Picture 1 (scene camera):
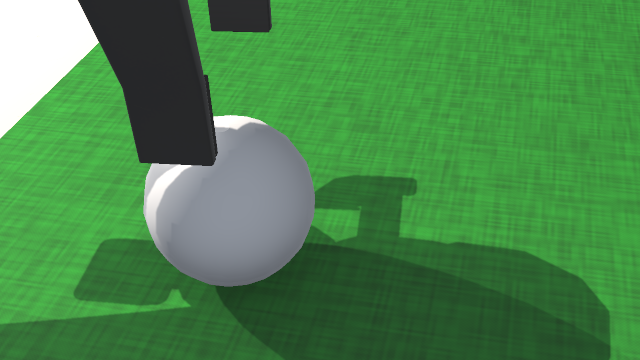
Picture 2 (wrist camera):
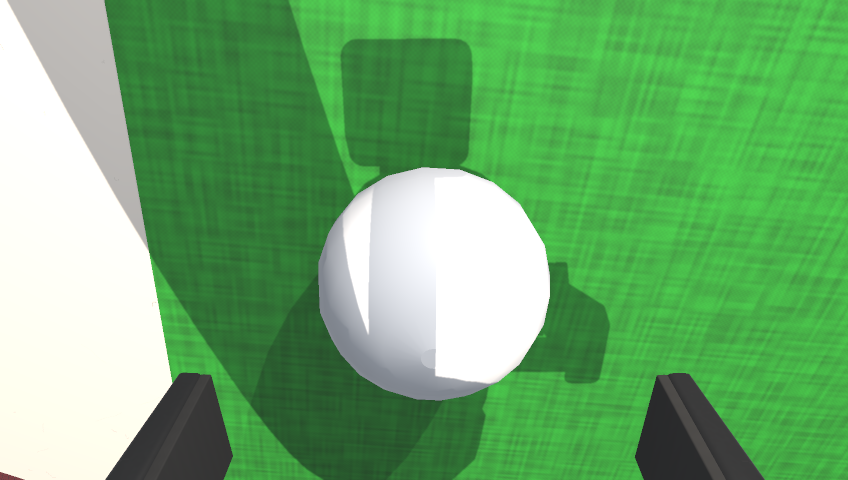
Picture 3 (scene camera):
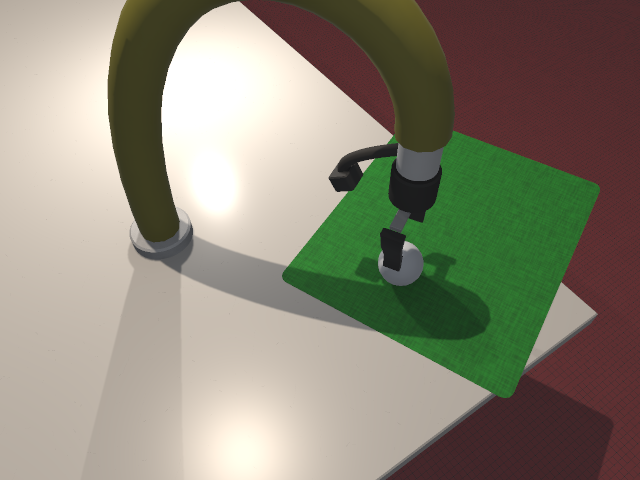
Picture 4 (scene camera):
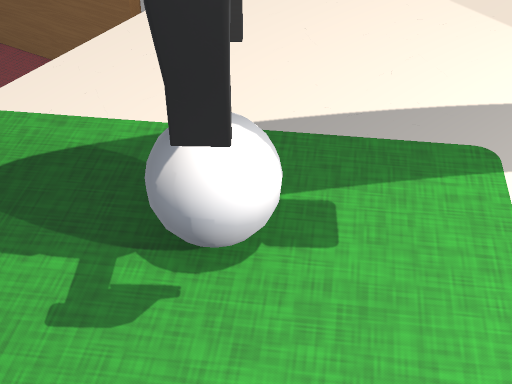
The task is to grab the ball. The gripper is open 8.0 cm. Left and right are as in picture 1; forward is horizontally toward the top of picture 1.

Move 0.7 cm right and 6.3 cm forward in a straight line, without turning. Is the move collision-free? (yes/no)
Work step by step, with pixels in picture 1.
Path of the gripper's tip: [214, 85] to [249, 6]
Height above the table: 7.8 cm to 7.7 cm
Nothing is in the way.
Answer: yes
